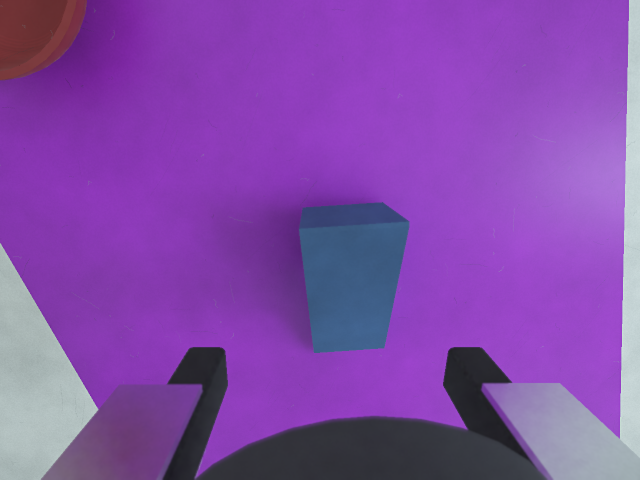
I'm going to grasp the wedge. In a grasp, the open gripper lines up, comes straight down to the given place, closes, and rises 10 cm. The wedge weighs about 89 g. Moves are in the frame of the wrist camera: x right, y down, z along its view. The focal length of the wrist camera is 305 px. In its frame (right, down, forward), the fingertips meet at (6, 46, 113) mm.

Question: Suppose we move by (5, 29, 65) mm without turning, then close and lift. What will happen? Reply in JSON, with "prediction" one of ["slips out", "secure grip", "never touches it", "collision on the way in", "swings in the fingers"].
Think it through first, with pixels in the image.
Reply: Open fingertips: (271, 368) and (407, 368)
Their height above the table: 13 mm
Way in: clear.
Between the pads: nothing. They close 7 mm short of it.
Answer: {"prediction": "never touches it"}

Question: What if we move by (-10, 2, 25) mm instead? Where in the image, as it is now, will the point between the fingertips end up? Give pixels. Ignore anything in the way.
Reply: (310, 347)

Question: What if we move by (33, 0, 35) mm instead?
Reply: (400, 335)

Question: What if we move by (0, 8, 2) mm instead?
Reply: (336, 384)
